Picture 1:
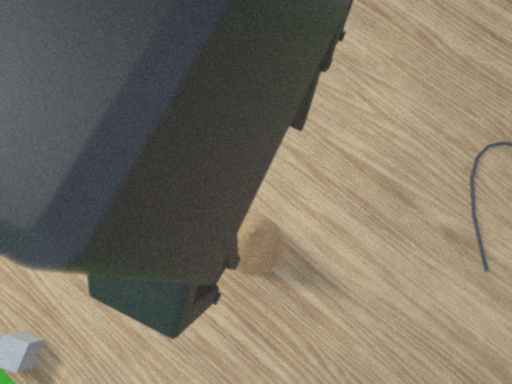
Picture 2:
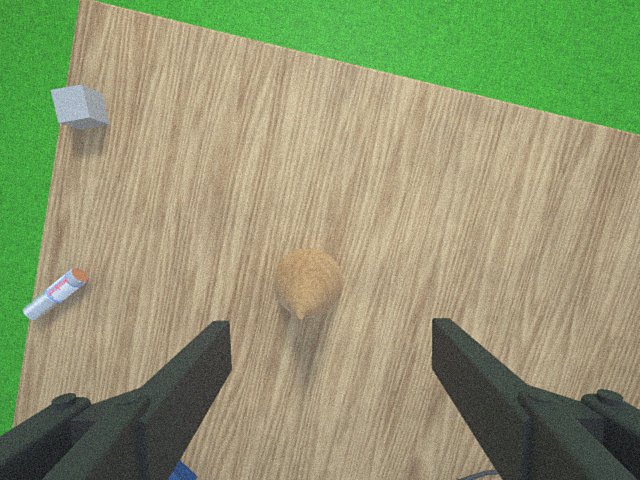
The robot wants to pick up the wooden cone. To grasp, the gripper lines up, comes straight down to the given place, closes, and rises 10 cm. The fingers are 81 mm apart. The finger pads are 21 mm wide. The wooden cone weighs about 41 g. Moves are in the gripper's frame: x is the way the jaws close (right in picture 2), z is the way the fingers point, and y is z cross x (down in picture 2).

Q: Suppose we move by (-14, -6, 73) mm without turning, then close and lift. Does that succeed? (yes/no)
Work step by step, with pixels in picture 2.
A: Open fingertips: (240, 288) and (372, 286)
Their height above the table: 59 mm
Way in: clear.
The fingers overlap it by 20 mm from their tips.
Width at the pads: 16 mm
Once gripped, the pads press on it about 20° from head-on.
Weight: about 41 g
Center of mass: (306, 289), 4 mm horizontally from the middle of where it's gripped
The pads can hold that.
Answer: yes

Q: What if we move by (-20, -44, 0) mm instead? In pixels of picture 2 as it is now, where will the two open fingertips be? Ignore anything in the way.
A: (175, 239) and (381, 236)

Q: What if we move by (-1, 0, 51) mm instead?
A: (254, 308) and (402, 306)

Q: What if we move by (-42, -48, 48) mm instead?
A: (173, 224) and (326, 221)
